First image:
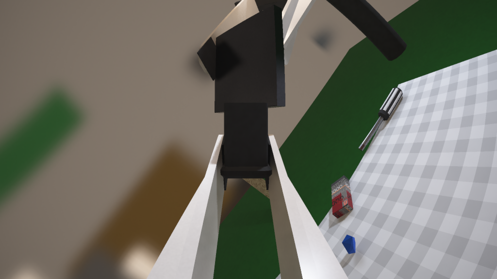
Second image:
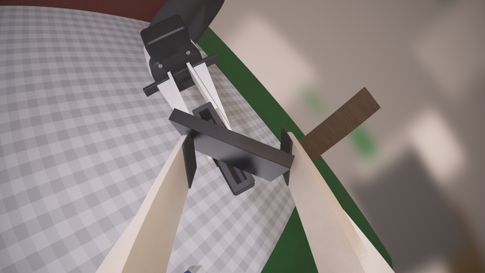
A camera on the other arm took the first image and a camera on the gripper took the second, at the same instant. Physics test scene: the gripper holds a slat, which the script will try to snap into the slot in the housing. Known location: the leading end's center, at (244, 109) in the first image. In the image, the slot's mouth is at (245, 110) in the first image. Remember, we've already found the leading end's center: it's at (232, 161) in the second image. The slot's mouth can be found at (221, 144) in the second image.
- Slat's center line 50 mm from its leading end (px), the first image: (244, 28)
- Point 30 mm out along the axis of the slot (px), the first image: (245, 52)
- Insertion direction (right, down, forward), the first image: [0.00, 1.00, 0.05]
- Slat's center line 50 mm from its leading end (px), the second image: (229, 138)
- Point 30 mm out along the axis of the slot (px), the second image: (217, 129)
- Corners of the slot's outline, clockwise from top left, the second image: (198, 112), (207, 107), (247, 179), (237, 184)
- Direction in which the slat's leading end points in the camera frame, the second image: [-0.01, 0.30, 0.95]
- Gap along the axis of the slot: 1.4 mm
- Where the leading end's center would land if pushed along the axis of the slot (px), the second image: (232, 161)
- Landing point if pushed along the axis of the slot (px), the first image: (244, 112)
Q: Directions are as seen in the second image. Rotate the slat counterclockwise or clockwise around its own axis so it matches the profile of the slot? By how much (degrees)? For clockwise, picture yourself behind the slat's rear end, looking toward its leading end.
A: Clockwise, 38°
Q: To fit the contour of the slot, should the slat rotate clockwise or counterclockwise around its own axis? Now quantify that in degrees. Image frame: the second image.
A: Clockwise, 38°
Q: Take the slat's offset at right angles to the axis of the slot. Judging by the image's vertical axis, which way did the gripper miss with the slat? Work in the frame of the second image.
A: Down
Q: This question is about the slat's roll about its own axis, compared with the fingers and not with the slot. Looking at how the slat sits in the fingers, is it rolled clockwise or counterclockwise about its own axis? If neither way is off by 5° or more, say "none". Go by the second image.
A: Clockwise
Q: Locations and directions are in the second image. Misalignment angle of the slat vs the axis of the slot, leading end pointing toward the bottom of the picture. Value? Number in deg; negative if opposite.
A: 0
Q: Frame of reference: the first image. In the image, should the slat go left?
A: No
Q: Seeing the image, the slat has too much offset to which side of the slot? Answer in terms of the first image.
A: The left
